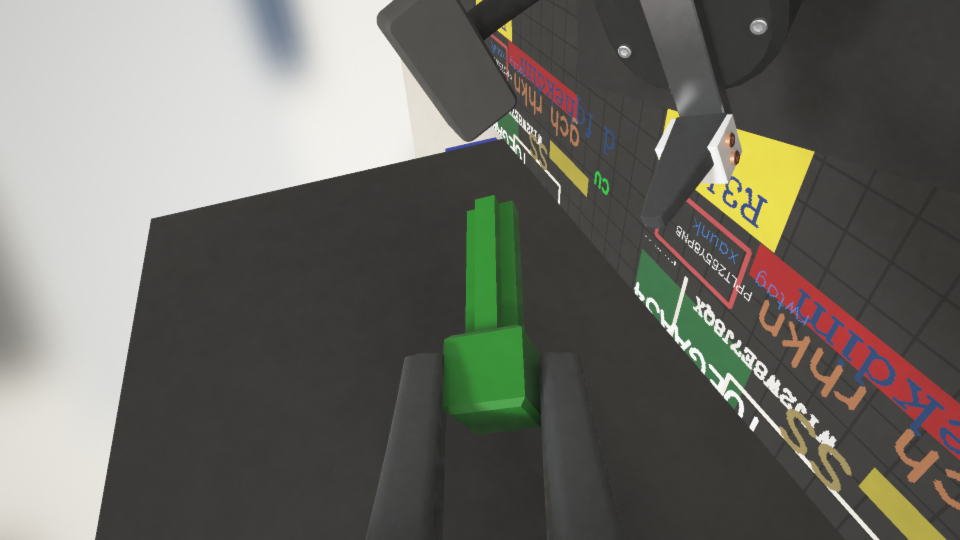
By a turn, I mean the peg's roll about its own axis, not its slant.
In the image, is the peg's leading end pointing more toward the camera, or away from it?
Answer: away
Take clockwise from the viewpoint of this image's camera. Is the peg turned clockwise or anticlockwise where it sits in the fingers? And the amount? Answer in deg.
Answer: 19 degrees anticlockwise
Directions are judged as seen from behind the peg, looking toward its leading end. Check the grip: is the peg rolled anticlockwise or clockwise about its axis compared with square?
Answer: anticlockwise
